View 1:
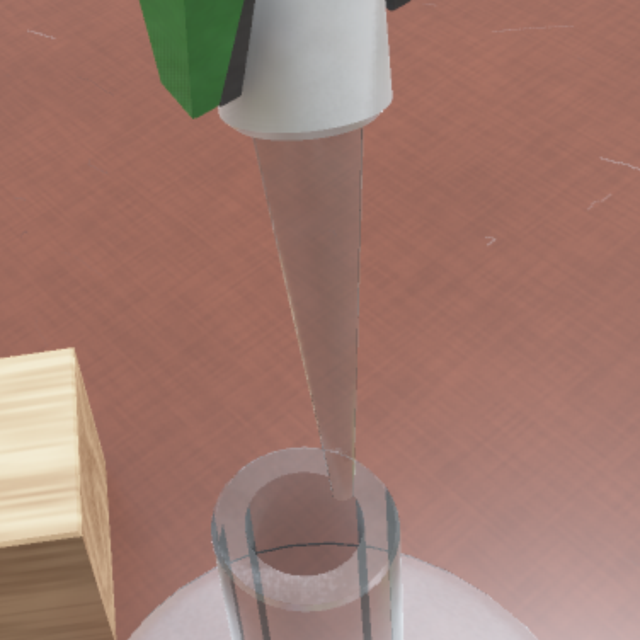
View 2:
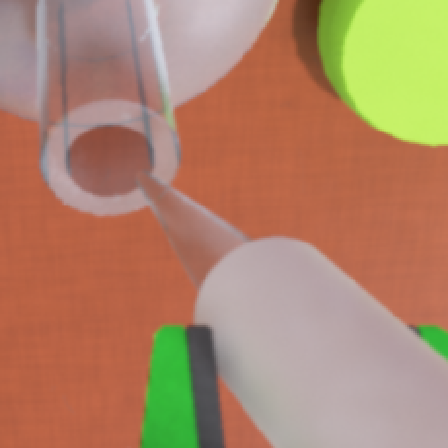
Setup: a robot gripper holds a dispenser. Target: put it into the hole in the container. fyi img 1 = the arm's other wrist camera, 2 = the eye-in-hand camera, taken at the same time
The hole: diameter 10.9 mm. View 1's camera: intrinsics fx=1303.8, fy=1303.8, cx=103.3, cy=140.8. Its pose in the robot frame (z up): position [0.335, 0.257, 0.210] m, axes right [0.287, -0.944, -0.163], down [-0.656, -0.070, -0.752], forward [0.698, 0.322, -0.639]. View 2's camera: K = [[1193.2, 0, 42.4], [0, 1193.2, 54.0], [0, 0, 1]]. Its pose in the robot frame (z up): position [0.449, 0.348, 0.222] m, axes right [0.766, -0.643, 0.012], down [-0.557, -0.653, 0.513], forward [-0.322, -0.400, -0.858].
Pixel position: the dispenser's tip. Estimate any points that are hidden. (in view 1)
(343, 494)
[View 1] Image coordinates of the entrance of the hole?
(304, 522)
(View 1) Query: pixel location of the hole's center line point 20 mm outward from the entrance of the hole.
(288, 385)
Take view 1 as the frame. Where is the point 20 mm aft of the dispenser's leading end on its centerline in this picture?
(323, 298)
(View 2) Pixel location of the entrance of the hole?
(110, 161)
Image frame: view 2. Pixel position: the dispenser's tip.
(143, 178)
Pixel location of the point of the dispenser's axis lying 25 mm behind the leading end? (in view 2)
(217, 256)
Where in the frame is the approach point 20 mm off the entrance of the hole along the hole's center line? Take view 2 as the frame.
(121, 271)
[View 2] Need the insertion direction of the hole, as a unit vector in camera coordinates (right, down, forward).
[-0.01, -0.51, 0.86]
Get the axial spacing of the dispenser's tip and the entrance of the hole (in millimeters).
2.0
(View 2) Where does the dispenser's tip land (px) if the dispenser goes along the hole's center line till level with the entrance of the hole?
(141, 168)
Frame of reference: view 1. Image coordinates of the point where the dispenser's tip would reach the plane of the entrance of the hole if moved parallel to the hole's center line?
(344, 507)
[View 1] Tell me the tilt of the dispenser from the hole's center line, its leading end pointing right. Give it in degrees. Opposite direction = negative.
0
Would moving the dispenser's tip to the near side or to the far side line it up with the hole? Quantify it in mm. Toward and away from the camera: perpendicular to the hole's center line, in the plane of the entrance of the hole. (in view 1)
1.4 mm to the near side
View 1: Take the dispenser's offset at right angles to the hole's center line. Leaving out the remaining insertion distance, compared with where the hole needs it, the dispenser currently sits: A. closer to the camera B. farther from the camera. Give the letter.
B
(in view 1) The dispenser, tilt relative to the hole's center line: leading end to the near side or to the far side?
Near side
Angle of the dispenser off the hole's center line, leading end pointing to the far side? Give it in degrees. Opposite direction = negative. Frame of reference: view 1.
-21
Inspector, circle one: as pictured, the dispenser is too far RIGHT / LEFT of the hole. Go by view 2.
Right
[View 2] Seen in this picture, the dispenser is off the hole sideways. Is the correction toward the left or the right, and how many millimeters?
Toward the left, 3.7 mm
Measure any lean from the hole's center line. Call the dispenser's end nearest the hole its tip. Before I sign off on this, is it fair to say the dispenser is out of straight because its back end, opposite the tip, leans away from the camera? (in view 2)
No
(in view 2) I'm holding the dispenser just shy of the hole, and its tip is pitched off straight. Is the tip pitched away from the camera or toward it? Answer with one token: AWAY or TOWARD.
AWAY
